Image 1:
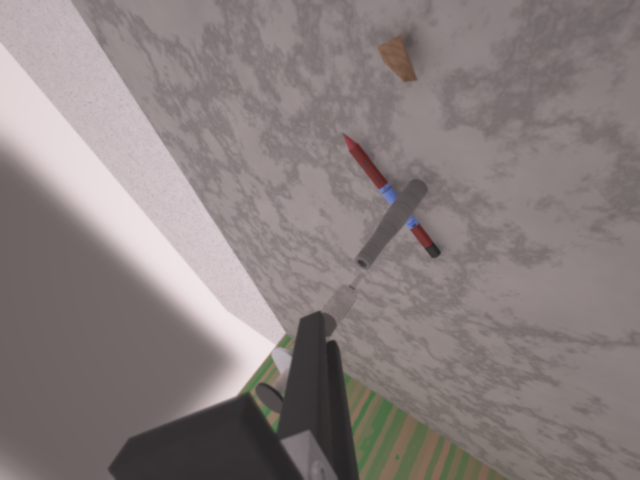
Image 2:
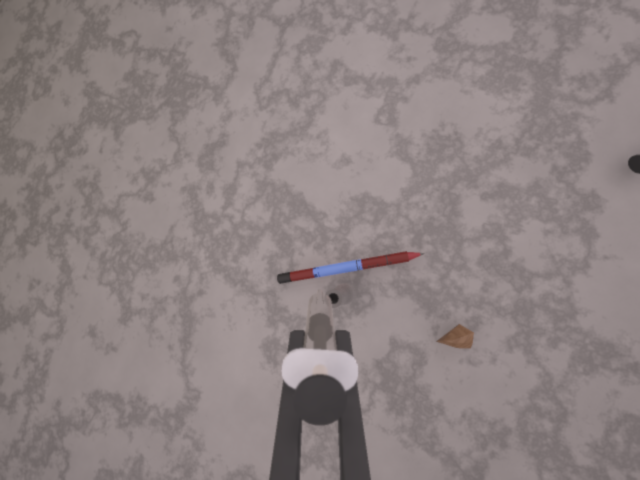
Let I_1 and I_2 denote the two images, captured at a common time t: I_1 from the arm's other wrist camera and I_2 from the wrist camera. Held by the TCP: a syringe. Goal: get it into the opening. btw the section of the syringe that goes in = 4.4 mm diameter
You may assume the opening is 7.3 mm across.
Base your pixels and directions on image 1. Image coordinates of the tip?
[361, 275]
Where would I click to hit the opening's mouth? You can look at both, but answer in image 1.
[361, 263]
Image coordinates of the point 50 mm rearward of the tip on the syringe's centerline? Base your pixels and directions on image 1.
[326, 321]
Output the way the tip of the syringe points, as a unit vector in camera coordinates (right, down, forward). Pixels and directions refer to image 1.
[0.50, -0.44, 0.75]
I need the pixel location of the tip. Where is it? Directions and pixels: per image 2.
[320, 291]
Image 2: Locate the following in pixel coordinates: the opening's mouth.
[333, 298]
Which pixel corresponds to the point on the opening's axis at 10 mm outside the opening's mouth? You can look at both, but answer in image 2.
[330, 299]
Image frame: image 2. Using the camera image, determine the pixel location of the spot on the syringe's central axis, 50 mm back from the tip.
[320, 325]
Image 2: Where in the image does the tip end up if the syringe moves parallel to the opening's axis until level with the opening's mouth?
[321, 291]
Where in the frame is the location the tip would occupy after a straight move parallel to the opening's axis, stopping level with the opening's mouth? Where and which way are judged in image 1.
[363, 272]
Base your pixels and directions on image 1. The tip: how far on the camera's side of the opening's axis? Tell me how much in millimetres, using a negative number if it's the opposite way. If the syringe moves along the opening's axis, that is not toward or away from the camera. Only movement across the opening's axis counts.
-8.4
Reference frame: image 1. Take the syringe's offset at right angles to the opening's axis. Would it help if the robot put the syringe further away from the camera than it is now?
No
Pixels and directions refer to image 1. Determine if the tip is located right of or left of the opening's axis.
right
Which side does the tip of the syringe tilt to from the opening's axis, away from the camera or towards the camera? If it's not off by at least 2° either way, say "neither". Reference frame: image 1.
away
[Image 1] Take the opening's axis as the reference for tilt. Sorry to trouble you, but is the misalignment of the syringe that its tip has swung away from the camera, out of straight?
Yes
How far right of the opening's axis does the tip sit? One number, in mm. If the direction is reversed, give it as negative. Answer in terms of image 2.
-8.3
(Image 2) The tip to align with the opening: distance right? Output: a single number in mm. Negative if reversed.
8.3
